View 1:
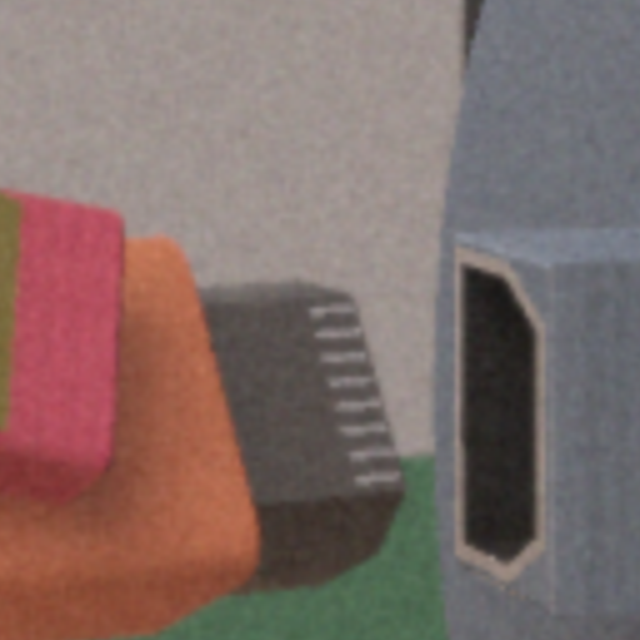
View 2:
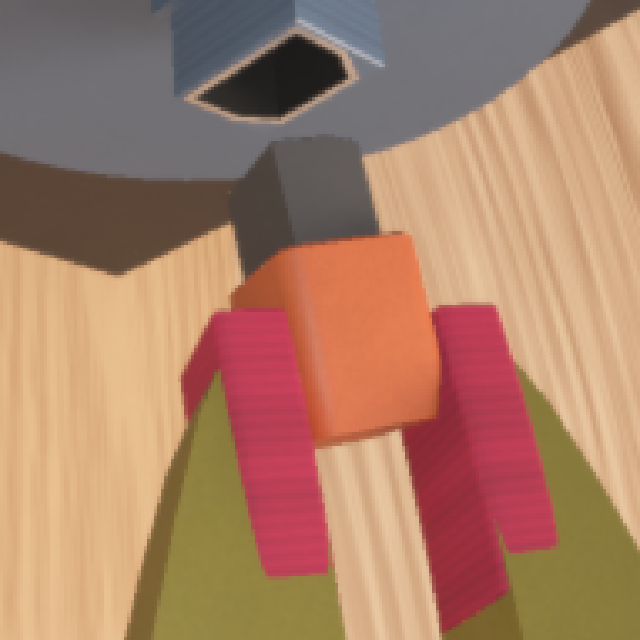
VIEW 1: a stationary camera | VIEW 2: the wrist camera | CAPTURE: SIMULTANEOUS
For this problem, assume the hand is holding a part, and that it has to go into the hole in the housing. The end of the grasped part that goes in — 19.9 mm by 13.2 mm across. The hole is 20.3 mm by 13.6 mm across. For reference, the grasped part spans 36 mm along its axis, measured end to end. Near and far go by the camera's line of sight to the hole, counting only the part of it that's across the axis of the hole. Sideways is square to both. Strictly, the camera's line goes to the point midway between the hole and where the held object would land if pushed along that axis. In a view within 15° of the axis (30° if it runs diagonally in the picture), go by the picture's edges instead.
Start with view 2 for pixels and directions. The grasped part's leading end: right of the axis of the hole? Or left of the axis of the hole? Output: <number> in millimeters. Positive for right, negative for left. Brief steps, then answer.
Tip at x=293, y=164, hole at x=279, y=83
Gap along the axis ≈ 12.3 mm
Pushed straight in, it lands at x=286, y=84
Its miss has a component of 6.5 px right
Scale that way ≈ 7.24 px/mm
Offset = 6.5 / 7.24 = 0.9 mm
=> 0.9
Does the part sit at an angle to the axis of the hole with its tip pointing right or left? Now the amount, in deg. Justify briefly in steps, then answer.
Tip at x=293, y=164
30 mm back along its center line: x=342, y=391
If it were straight, that would be at x=305, y=387
The difference has a component of 37.8 px right
At about 8.03 px/mm, that's 37.8 / 8.03 = 4.7 mm
Its rear end leans asin(4.7 / 30) = 9° that way, so its tip points left
=> 9 deg left
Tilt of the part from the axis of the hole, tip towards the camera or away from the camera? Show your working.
If it were straight, the part would be seen about 62° from end-on
It's seen about 73° from end-on
Its rear end leans 73 - 62 = 11° away from the camera, so its tip points towards the camera
=> towards
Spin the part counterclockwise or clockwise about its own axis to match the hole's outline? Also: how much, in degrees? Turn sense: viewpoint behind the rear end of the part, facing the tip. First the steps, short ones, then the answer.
Across its tip, its midline runs from x=247, y=169 to x=337, y=159
Matched to the hole, that would run from x=259, y=160 to x=325, y=168
So it's rolled about 27° counterclockwise
=> 27 deg clockwise
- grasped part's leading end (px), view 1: x=333, y=421
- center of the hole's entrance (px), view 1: x=499, y=418
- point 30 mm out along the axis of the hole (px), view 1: x=81, y=433
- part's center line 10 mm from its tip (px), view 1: x=208, y=431
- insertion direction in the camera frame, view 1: [0.99, -0.01, 0.14]
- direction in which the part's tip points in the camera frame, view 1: [0.93, -0.02, 0.37]
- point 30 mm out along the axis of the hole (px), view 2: x=294, y=291
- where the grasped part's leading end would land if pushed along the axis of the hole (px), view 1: x=504, y=414
